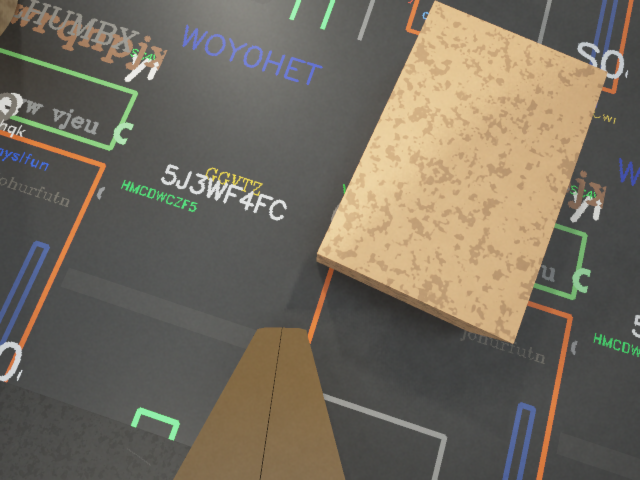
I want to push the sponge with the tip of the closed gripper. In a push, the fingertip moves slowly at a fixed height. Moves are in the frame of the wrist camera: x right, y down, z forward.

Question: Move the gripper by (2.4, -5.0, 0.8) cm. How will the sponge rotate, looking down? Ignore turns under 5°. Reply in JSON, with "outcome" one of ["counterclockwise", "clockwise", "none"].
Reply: {"outcome": "clockwise"}

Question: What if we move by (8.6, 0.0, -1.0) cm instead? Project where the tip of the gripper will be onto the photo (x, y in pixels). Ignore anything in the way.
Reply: (555, 345)

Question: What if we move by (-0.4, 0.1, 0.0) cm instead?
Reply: (272, 338)

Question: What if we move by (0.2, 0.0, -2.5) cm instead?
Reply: (278, 363)
